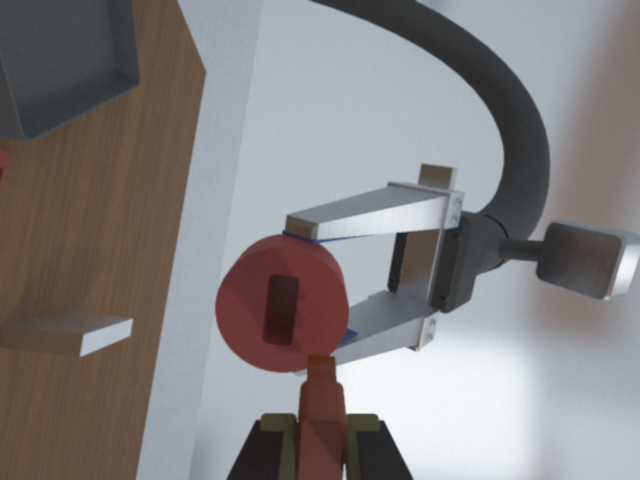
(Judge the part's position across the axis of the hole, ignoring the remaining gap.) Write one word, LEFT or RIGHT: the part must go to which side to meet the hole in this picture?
LEFT

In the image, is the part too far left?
No

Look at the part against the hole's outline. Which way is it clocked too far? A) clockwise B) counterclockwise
B

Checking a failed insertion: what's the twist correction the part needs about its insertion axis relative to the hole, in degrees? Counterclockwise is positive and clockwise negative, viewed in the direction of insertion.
-4°

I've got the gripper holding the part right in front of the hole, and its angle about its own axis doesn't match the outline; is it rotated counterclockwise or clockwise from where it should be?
It's rotated 4° counterclockwise from where it should be.

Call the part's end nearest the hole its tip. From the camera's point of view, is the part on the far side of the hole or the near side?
The far side

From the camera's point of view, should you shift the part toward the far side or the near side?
The near side

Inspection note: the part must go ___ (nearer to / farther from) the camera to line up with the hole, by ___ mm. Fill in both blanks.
Nearer to, 17 mm

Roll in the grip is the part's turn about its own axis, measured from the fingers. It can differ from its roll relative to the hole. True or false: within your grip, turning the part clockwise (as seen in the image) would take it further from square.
True
